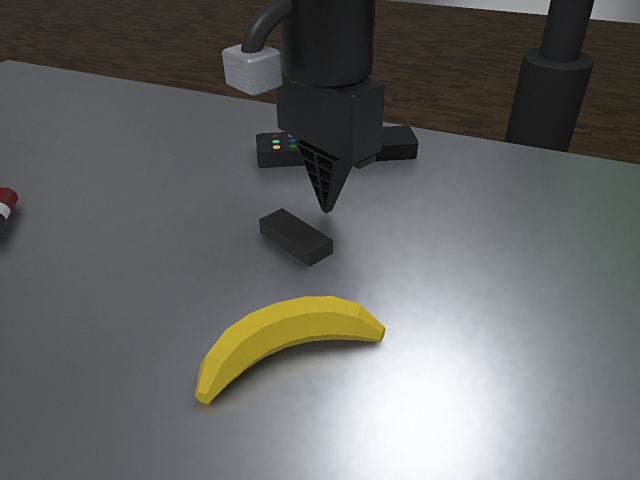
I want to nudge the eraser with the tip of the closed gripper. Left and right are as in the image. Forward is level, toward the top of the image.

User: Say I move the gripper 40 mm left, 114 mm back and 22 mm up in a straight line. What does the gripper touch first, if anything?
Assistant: The eraser
